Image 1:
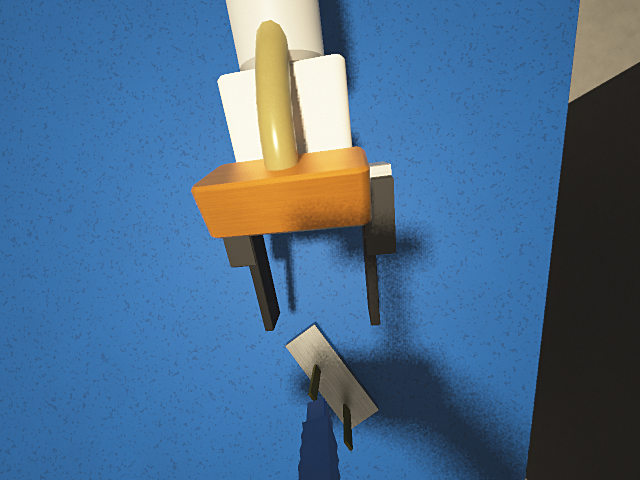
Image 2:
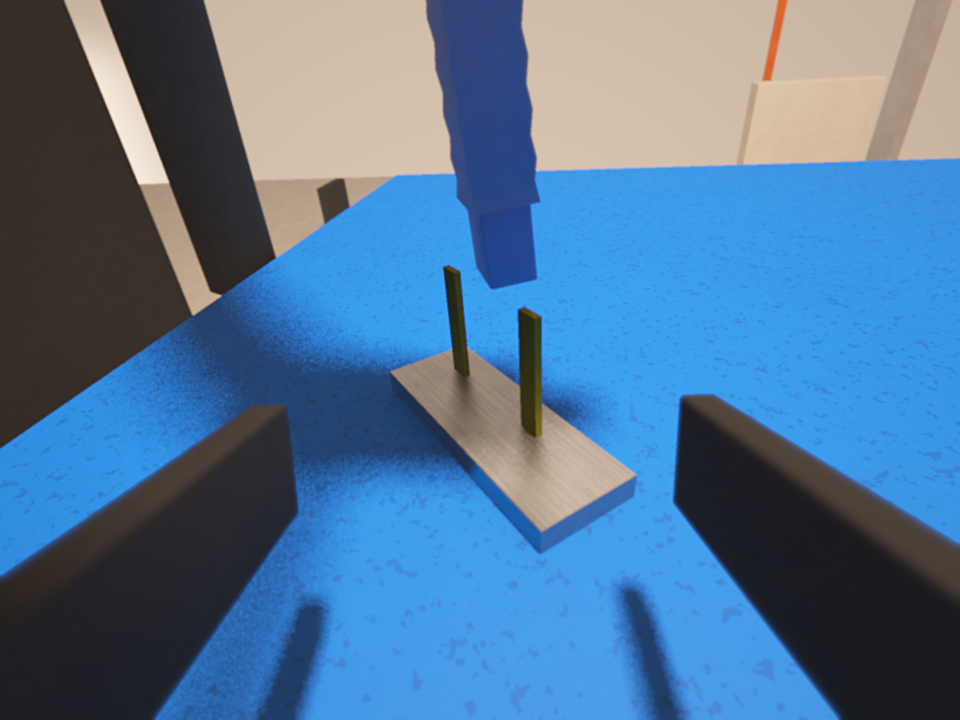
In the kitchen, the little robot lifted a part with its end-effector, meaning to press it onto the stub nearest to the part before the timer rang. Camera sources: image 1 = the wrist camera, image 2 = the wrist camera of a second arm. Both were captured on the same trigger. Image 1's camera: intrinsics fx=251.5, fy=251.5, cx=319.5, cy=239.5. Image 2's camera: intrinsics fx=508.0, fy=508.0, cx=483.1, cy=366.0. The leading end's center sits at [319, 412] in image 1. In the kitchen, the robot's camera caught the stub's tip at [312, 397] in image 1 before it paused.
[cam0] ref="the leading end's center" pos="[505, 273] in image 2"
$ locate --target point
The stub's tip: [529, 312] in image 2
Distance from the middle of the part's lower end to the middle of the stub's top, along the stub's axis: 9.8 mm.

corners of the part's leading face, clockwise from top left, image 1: [307, 402], [324, 397], [332, 421], [315, 427]
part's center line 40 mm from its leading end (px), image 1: [320, 467]
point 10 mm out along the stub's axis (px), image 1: [310, 407]
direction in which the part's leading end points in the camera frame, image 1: [0.00, -0.01, 1.00]
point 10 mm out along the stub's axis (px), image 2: [528, 276]
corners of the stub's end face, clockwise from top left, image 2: [517, 308], [524, 306], [541, 316], [534, 318]
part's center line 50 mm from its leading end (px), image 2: [476, 45]
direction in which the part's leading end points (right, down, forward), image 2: [0.14, 0.84, 0.53]
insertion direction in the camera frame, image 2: [0.06, 0.85, 0.53]
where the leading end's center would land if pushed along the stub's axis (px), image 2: [507, 307]
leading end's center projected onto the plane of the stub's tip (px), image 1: [320, 402]

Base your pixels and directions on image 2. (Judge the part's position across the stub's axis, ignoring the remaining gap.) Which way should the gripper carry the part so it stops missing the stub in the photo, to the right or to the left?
It should carry it to the right.

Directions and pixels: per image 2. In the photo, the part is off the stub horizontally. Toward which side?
The left side

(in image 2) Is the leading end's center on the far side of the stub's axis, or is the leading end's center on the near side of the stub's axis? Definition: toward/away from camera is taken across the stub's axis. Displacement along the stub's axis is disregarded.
far side

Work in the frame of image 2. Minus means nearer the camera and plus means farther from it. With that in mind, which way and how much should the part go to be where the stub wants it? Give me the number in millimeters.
-3.3 mm

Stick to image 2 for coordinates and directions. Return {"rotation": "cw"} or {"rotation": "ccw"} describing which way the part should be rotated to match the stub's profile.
{"rotation": "ccw"}
